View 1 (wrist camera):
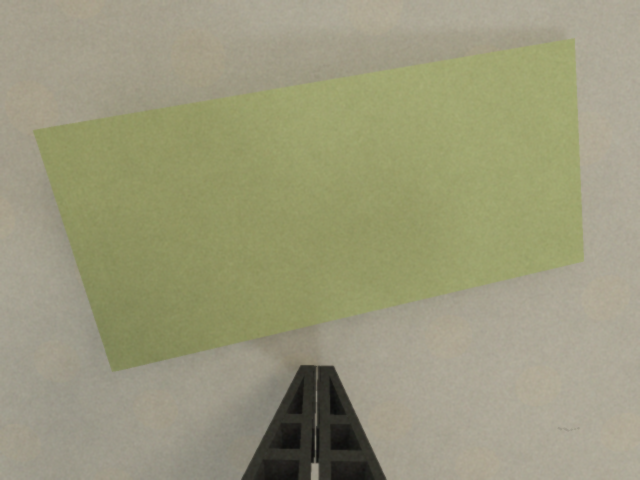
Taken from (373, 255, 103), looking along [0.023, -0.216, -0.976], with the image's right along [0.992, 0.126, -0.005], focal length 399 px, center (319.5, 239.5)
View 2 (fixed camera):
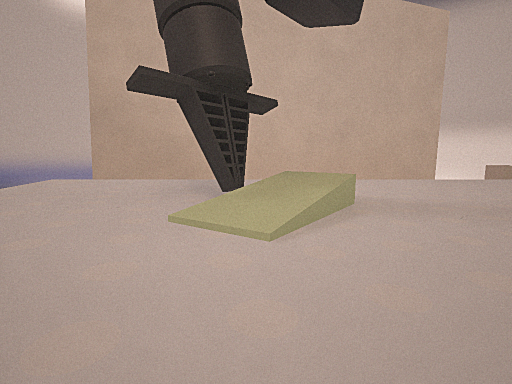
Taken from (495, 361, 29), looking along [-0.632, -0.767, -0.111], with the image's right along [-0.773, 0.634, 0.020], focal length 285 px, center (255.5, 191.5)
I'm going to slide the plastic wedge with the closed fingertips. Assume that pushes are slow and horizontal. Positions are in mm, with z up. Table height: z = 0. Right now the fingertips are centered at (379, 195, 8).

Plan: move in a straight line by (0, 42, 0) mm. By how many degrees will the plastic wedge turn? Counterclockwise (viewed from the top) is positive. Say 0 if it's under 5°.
21

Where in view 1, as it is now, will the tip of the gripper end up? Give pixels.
(340, 228)

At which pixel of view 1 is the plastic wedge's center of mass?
(283, 212)

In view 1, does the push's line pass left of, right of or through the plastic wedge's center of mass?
Right of it
